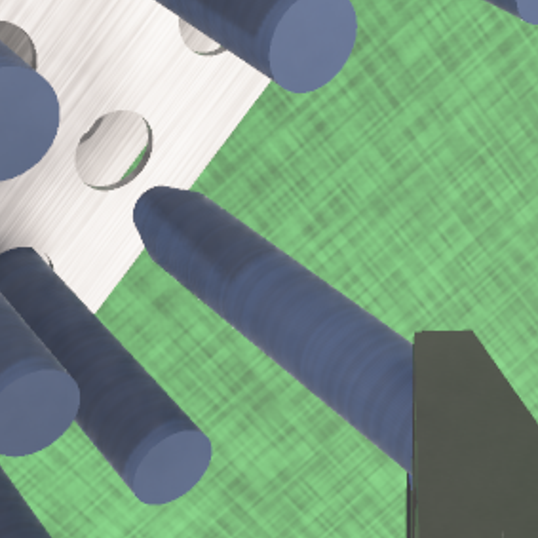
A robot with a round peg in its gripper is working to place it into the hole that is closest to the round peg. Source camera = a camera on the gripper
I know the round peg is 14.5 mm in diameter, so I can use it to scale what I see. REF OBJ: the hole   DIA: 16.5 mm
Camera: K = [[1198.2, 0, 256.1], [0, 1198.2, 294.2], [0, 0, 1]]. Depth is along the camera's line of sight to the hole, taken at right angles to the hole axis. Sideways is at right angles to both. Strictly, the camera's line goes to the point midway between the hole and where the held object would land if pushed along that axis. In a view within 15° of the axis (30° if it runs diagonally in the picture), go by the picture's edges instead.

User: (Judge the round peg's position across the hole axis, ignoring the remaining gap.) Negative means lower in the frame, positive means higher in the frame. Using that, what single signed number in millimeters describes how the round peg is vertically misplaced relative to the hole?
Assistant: -3.1 mm

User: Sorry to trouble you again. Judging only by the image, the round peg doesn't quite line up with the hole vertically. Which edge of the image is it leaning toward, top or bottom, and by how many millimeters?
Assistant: Bottom, 3.1 mm

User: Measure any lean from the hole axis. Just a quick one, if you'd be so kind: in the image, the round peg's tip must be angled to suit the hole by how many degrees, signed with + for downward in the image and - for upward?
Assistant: -3°

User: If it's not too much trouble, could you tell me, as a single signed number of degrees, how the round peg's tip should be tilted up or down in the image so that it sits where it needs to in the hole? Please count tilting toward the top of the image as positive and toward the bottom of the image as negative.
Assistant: +3°

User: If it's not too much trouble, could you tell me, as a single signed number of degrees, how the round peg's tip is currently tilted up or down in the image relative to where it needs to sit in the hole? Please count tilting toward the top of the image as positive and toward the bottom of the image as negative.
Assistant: -3°

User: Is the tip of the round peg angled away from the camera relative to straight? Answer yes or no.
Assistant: yes

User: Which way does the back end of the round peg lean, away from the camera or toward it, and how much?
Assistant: Toward the camera, 3 degrees.

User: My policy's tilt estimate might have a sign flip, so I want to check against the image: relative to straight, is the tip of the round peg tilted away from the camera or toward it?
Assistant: The tip is tilted away from the camera.

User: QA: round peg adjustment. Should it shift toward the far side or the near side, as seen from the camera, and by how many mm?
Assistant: Near side, 2.1 mm

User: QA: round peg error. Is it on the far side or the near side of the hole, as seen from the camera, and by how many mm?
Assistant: Far side, 2.1 mm

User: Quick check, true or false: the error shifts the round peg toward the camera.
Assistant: False
